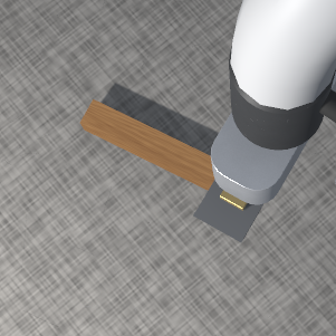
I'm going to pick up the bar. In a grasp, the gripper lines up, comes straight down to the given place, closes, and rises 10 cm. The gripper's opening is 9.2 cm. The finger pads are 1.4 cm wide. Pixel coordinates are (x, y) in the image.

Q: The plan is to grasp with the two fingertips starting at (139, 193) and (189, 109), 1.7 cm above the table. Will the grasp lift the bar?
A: Yes.
